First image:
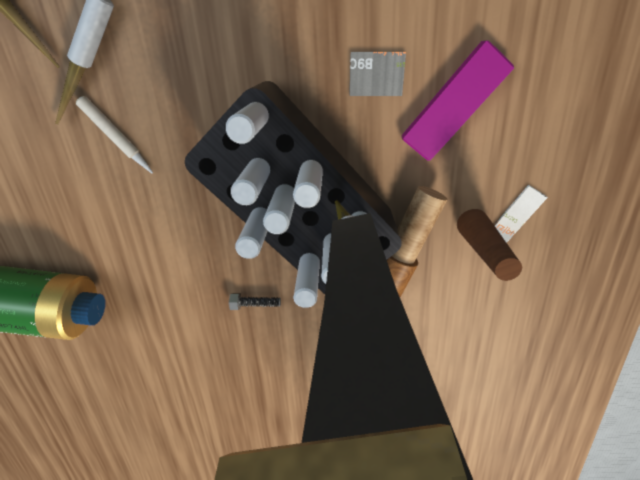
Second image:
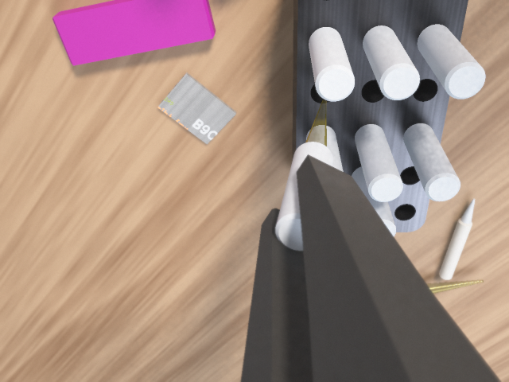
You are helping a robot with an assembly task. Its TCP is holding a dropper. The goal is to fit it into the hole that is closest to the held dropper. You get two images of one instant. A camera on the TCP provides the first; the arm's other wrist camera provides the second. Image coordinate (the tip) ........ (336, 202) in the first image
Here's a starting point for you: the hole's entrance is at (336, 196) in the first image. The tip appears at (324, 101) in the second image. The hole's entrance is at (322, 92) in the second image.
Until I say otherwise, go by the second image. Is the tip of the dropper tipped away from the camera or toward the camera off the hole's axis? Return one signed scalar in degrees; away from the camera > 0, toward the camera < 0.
3
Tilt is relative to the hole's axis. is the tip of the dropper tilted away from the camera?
yes
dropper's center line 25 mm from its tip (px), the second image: (318, 131)
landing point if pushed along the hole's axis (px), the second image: (322, 92)
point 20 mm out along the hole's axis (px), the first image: (336, 209)
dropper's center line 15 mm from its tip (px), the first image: (340, 210)
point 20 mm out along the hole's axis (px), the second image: (327, 114)
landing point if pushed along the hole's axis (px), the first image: (336, 196)
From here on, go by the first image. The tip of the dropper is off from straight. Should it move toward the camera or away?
toward
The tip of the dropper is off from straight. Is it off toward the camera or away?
away
